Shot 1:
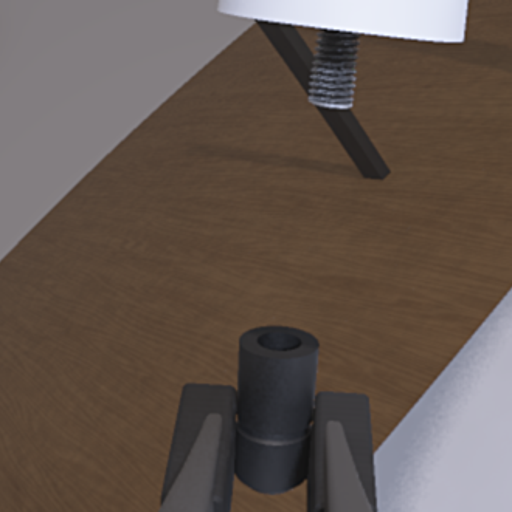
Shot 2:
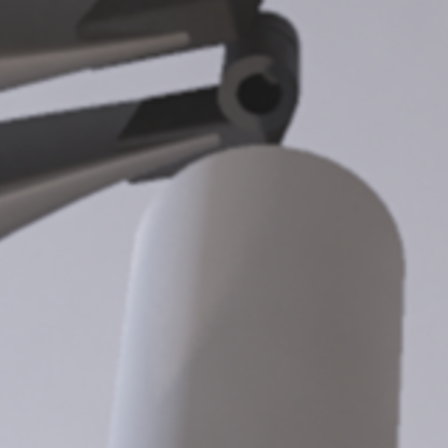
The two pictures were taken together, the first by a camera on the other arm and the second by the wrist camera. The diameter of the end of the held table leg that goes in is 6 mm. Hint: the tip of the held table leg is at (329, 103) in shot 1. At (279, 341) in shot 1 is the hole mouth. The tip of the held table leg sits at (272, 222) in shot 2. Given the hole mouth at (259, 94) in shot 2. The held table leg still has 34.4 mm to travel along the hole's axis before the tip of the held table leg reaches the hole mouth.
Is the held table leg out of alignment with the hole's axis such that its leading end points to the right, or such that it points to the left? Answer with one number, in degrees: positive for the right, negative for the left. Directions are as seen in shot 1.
-2
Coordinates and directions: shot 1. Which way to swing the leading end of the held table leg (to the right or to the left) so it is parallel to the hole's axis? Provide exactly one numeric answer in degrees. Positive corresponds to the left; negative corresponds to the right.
-2
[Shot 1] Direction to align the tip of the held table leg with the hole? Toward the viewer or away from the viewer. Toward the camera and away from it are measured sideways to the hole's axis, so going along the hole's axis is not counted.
Toward
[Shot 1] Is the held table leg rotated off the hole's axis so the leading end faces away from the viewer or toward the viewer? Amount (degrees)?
2° away
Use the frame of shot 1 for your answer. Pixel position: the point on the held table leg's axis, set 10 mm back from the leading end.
(339, 30)
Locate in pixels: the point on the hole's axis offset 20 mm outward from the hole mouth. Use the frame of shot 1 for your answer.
(288, 207)
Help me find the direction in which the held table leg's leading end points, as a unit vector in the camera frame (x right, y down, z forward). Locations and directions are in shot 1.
[-0.11, 0.83, 0.54]
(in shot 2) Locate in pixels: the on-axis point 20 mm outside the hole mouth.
(254, 147)
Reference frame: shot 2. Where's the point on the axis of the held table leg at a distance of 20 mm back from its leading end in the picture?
(265, 306)
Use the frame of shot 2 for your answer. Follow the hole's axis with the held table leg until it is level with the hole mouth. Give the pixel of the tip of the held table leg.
(277, 120)
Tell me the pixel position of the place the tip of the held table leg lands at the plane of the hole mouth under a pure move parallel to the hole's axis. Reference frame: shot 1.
(310, 339)
